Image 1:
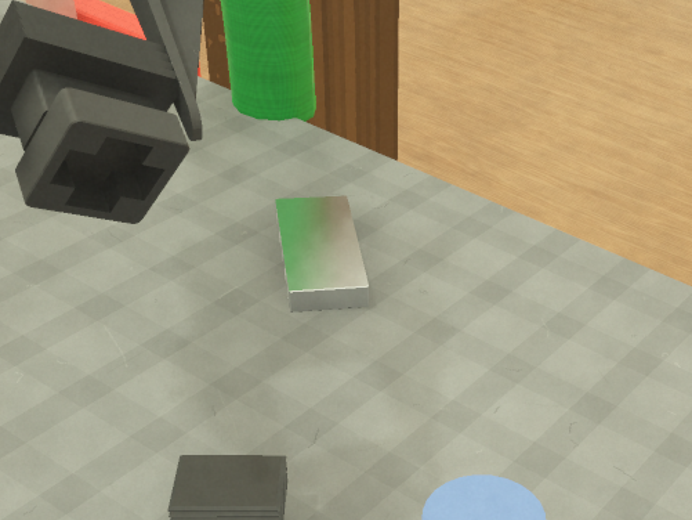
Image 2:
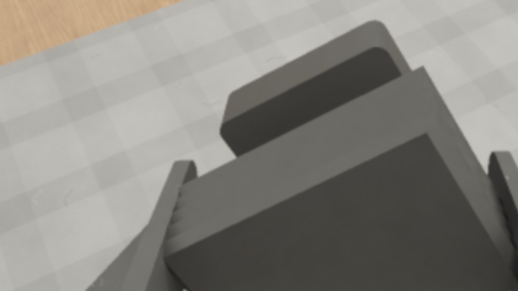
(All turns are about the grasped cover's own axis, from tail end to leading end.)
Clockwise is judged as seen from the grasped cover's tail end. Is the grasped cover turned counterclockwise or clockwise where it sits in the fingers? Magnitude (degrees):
28° counterclockwise
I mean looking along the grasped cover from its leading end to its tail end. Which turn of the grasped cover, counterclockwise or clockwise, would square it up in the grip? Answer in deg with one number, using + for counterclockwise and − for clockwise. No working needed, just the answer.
28
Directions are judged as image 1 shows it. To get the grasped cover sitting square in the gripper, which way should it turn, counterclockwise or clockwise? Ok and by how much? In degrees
28° counterclockwise
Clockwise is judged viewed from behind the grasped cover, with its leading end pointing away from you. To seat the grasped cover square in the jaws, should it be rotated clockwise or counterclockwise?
clockwise
